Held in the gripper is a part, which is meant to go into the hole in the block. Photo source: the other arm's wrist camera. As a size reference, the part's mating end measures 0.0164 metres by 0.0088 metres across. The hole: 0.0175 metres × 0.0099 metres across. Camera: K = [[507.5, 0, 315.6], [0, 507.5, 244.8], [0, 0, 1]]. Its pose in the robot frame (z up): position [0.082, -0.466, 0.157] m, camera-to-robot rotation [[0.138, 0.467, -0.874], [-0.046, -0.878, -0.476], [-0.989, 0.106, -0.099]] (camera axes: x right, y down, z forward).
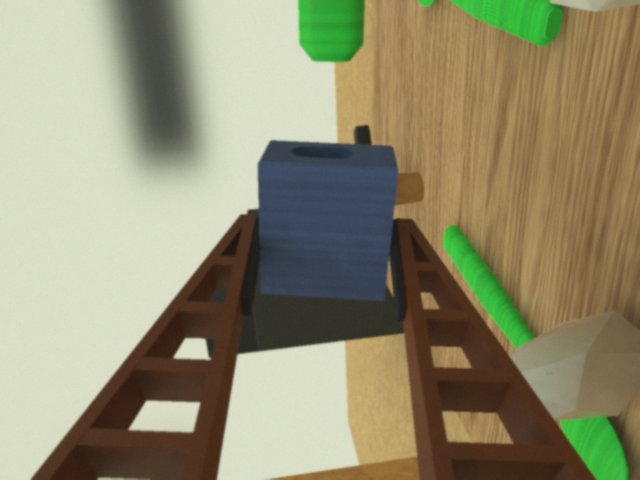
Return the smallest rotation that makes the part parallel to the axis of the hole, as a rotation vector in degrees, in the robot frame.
[-2, 0, 0]
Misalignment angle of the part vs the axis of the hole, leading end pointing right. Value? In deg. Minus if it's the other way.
+2
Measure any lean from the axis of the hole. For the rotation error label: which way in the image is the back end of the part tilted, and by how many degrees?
Left, 2°
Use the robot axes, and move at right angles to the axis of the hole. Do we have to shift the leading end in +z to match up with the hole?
Yes
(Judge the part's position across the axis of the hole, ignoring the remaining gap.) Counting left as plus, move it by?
1.5 mm
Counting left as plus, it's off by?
-1.5 mm
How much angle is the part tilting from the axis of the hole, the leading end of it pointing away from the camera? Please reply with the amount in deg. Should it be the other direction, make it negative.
0
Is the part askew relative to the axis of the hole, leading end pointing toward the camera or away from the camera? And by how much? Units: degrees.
0°
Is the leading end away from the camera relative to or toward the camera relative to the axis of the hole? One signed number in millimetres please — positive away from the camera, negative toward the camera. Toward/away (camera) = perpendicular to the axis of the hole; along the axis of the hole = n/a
+0.9
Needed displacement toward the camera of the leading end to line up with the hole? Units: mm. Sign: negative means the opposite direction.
+0.9
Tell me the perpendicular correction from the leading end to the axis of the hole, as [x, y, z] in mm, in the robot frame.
[0.6, 0.1, 1.6]
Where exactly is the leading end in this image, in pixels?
[331, 60]
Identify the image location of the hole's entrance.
[322, 152]
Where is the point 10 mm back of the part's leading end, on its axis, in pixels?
[331, 18]
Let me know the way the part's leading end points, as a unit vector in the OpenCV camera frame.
[0.01, 0.88, 0.47]
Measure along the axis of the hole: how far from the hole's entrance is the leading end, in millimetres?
24.0 mm
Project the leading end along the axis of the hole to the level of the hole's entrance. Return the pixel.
[327, 151]
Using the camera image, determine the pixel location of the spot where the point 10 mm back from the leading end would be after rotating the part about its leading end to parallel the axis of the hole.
[332, 18]
